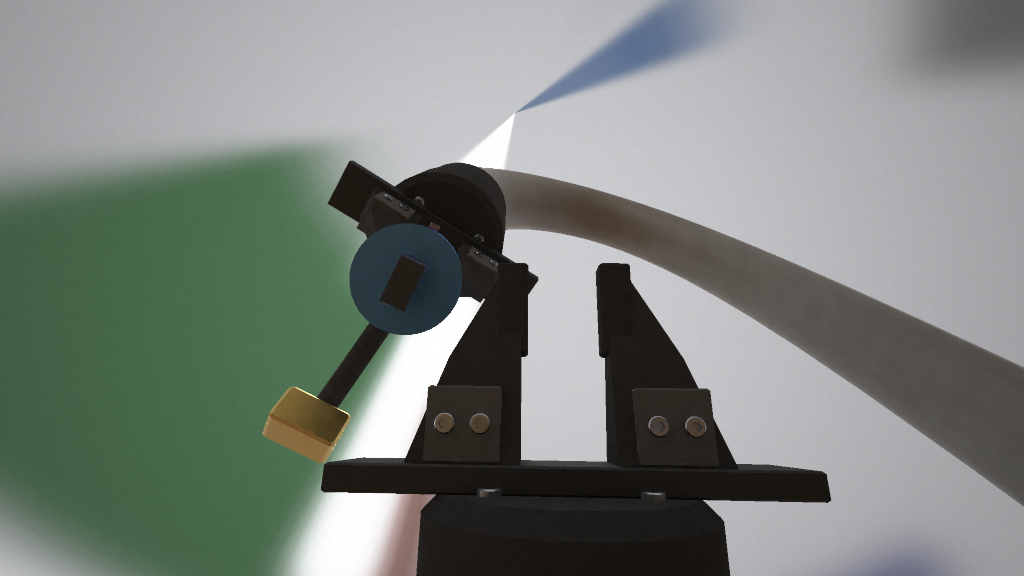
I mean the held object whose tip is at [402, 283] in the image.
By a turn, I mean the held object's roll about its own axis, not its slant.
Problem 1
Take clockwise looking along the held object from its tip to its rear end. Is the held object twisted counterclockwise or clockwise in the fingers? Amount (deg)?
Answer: 5° counterclockwise
